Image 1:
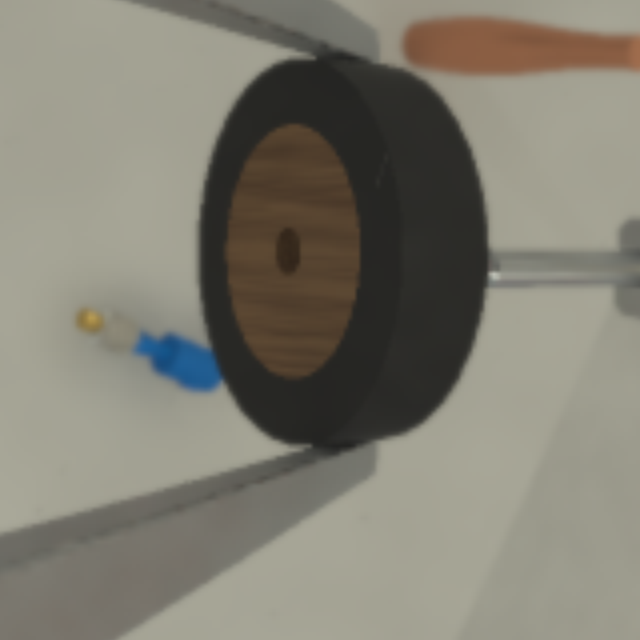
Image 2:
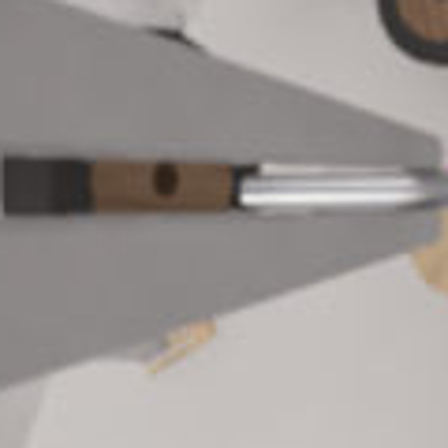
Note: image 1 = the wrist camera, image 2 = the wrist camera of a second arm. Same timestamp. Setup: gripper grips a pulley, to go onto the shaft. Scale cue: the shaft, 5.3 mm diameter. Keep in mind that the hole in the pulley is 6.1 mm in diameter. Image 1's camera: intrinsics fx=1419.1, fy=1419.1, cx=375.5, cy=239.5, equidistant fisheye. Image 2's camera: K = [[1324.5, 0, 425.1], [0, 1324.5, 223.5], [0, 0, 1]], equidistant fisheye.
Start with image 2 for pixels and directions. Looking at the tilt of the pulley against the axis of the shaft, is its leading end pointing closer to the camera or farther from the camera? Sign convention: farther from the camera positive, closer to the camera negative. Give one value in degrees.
-0.1
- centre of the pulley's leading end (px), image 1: (373, 251)
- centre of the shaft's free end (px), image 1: (483, 268)
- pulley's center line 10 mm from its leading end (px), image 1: (309, 251)
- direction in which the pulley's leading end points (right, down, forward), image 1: [0.82, 0.01, 0.57]
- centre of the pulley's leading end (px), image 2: (165, 179)
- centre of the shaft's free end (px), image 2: (248, 191)
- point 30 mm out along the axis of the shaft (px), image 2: (117, 193)
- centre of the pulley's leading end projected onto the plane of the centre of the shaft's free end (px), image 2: (249, 177)
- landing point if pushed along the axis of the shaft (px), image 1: (483, 252)
